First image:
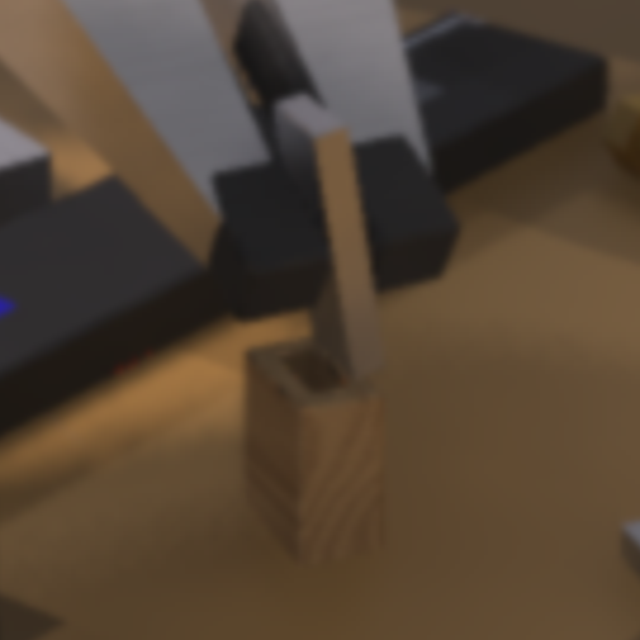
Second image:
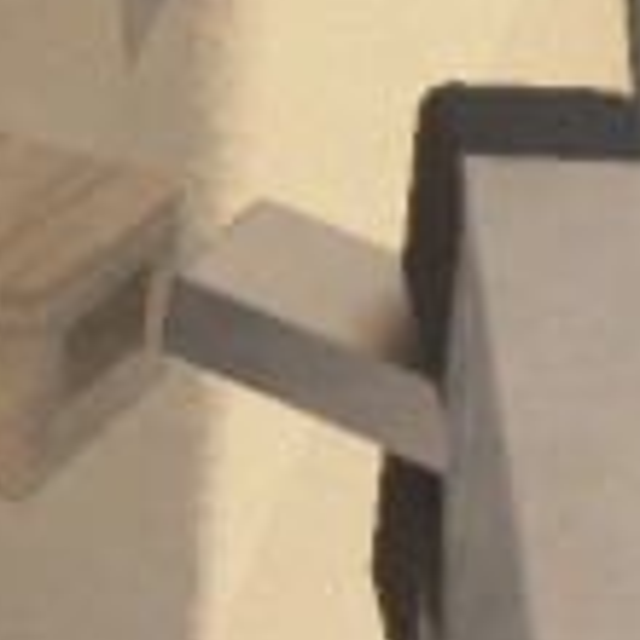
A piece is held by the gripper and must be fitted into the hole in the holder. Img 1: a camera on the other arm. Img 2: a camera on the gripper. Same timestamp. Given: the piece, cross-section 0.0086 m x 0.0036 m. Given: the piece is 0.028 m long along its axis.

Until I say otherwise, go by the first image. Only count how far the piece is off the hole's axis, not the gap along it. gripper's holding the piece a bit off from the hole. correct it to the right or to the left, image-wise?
to the left
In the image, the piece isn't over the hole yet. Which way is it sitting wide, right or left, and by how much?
Right, 3.7 mm
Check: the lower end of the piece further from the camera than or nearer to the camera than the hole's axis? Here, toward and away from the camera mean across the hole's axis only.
Nearer
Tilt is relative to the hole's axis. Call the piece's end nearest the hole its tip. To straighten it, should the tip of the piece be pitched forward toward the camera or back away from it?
The tip should be pitched forward toward the camera.
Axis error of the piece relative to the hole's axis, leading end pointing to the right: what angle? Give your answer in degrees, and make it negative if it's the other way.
8.0
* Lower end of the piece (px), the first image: (349, 357)
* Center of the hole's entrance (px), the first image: (312, 369)
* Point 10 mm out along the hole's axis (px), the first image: (312, 279)
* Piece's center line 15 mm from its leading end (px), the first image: (327, 226)
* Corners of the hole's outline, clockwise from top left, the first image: (277, 354), (311, 347), (348, 385), (313, 392)
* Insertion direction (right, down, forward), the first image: [0.03, 0.96, 0.29]
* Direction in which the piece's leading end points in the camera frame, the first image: [0.17, 0.92, 0.35]
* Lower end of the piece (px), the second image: (206, 268)
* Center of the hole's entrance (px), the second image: (110, 337)
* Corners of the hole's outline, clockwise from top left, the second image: (67, 333), (158, 258), (150, 342), (60, 421)
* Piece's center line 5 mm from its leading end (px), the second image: (318, 316)
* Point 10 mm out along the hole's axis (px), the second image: (344, 402)
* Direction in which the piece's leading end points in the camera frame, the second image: [-0.86, -0.34, 0.38]
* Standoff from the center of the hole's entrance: 2.5 mm
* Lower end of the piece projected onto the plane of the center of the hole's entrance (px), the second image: (149, 253)
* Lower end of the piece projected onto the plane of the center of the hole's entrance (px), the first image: (349, 379)
